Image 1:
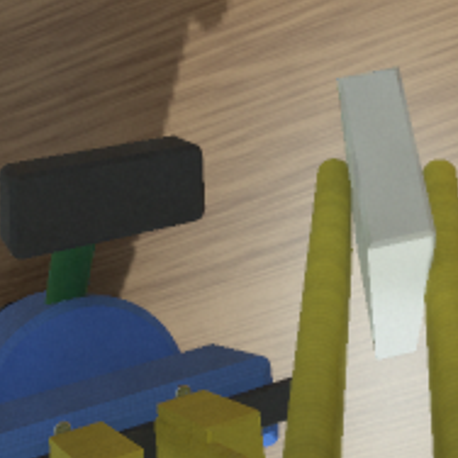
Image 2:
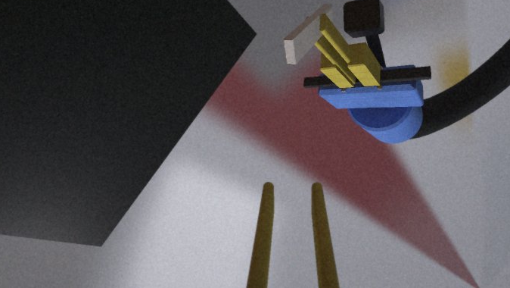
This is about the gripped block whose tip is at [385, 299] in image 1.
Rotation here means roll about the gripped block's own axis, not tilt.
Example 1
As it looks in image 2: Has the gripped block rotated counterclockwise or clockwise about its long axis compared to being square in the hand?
clockwise
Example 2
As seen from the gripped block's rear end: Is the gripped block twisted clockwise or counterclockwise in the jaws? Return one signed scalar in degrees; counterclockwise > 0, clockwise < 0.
12
